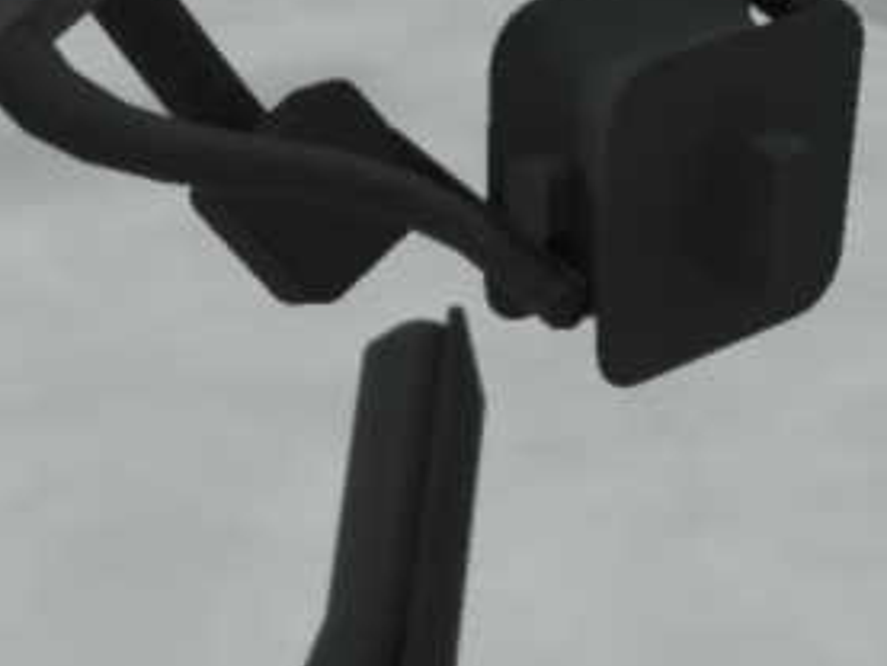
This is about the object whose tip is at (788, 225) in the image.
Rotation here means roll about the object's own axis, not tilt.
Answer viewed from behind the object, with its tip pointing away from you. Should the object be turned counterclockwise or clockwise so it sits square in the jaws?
clockwise
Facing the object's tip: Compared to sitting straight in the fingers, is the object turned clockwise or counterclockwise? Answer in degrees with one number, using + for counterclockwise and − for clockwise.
-29
